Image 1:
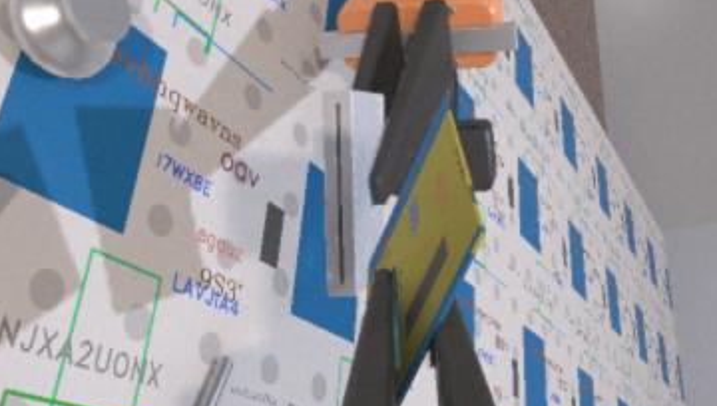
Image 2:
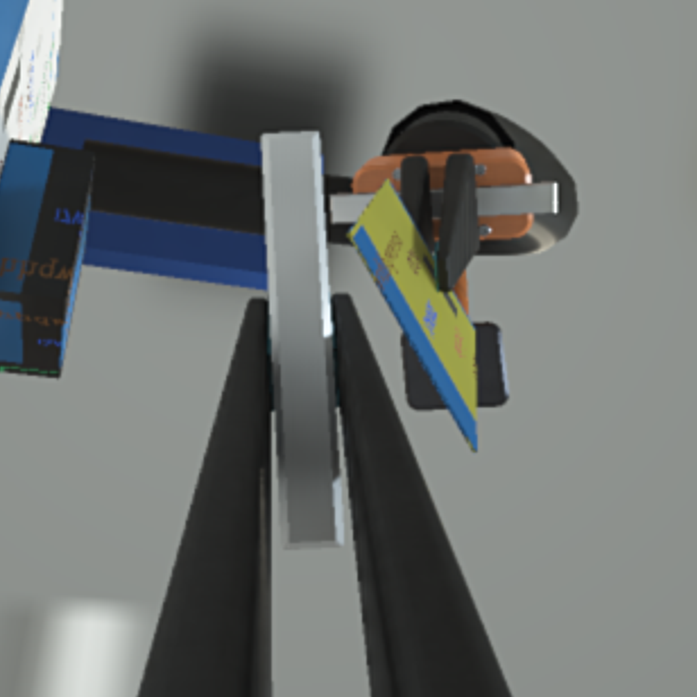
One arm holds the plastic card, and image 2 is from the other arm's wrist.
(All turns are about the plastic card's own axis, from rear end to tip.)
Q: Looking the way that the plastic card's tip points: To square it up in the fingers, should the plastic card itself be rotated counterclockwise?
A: yes
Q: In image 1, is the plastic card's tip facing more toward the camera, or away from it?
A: away
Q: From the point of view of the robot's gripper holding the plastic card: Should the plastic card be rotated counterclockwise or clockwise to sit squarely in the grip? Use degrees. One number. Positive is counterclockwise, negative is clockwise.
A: 26
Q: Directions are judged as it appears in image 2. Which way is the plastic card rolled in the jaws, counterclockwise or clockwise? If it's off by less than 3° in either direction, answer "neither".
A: counterclockwise
